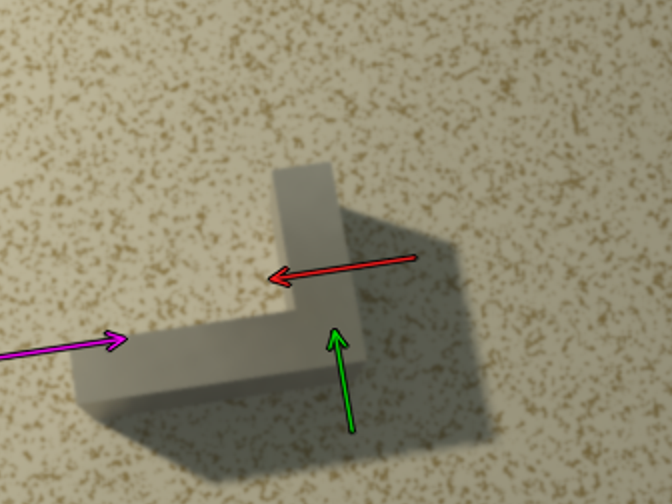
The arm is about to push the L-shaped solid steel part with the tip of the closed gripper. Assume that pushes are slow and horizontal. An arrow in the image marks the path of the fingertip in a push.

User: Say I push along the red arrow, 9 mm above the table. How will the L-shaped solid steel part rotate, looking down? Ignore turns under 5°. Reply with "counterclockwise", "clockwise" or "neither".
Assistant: counterclockwise
